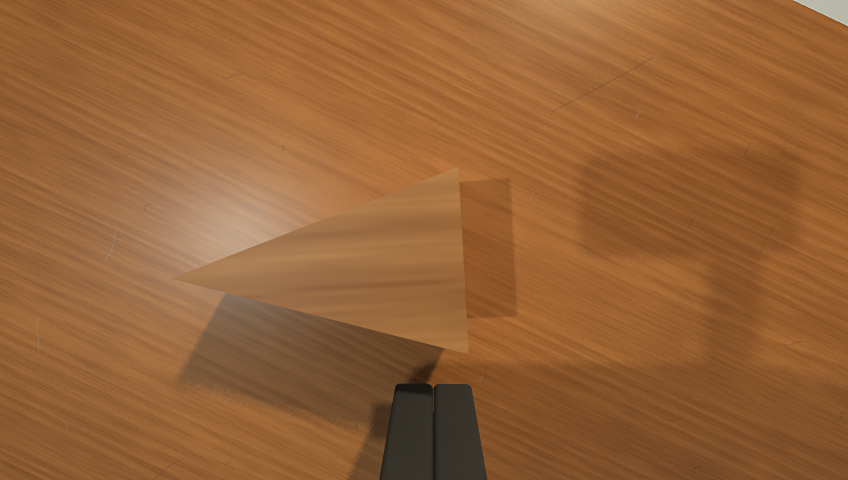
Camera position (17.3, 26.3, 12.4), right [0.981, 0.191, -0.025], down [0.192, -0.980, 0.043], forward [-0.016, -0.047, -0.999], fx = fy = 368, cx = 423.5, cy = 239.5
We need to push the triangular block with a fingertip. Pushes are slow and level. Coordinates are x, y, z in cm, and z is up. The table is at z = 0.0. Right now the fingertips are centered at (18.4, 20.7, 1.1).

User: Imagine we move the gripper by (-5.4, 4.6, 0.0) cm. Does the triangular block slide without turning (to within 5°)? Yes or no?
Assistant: No

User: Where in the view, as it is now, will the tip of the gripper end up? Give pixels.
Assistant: (290, 230)

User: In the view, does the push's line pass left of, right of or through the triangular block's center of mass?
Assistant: Left of it
